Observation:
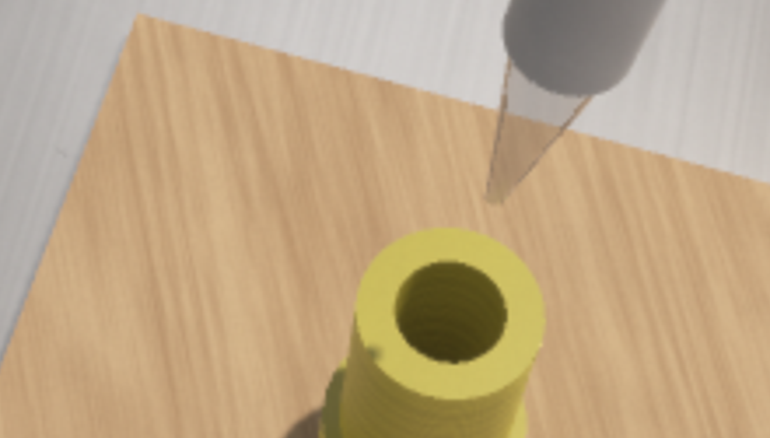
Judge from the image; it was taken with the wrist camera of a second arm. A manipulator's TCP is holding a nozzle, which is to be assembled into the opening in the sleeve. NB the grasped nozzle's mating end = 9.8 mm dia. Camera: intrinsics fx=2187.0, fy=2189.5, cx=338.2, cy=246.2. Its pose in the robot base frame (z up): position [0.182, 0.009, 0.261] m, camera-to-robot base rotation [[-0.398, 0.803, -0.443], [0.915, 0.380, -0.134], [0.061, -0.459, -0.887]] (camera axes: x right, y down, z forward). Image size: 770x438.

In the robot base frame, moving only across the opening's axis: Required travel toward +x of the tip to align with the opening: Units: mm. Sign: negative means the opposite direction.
+1
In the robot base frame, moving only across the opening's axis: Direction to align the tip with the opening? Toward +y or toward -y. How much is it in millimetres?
1 mm -y
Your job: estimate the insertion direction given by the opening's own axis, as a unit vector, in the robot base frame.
[0.00, 0.00, -1.00]
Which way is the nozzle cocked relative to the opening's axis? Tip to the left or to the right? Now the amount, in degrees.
5.4 degrees left
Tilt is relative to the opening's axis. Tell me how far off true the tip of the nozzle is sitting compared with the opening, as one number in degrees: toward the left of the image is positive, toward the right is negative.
5.4°
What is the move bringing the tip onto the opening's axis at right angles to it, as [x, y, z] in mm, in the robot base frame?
[1.1, -1.4, 0.0]
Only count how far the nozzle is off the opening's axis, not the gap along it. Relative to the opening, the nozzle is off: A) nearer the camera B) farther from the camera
B
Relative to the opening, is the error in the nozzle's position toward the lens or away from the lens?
Away from the lens
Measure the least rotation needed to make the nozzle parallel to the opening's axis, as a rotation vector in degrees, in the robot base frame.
[5, 2, 0]
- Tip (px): (494, 197)
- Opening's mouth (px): (450, 311)
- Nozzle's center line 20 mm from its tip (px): (543, 92)
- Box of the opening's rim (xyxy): [394, 261, 506, 363]
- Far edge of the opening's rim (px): (463, 263)
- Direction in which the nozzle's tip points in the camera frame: [-0.16, 0.45, 0.88]
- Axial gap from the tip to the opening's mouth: 25 mm
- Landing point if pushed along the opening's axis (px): (466, 308)
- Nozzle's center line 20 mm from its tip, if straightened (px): (522, 90)
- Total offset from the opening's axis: 2 mm
